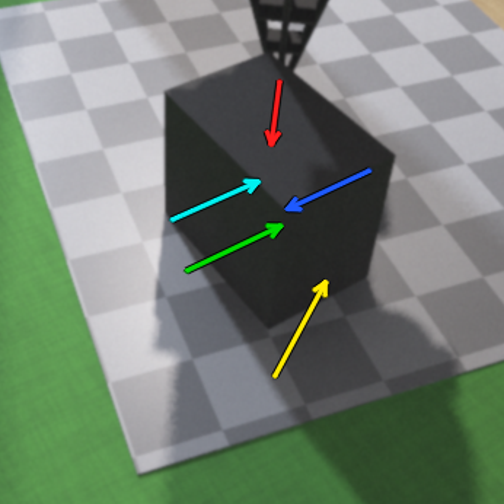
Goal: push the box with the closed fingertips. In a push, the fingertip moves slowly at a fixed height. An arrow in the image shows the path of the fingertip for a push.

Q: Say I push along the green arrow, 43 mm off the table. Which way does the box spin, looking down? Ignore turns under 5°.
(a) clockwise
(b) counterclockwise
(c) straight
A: b
